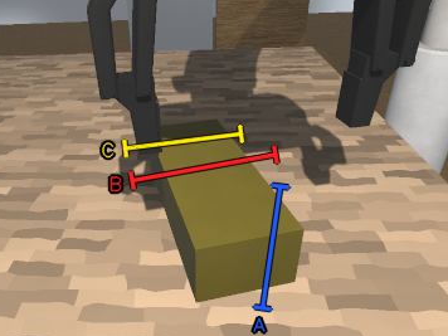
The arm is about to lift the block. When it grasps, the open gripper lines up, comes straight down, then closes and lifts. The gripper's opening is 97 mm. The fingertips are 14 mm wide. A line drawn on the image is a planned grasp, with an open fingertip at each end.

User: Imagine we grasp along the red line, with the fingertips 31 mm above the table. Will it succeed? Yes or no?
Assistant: Yes
